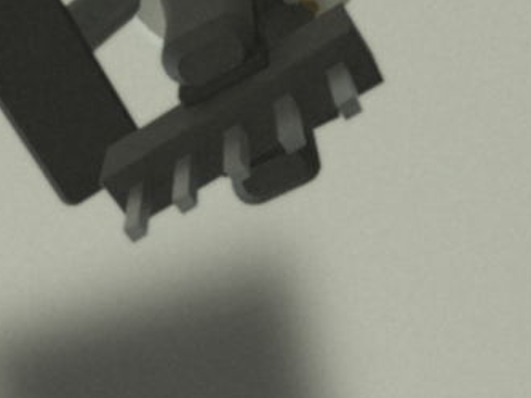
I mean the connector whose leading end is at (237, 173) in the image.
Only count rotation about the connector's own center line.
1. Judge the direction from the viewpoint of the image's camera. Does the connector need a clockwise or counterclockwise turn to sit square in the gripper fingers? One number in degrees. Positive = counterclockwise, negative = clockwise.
-5

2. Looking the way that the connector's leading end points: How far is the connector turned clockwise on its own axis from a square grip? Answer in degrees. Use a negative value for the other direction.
5
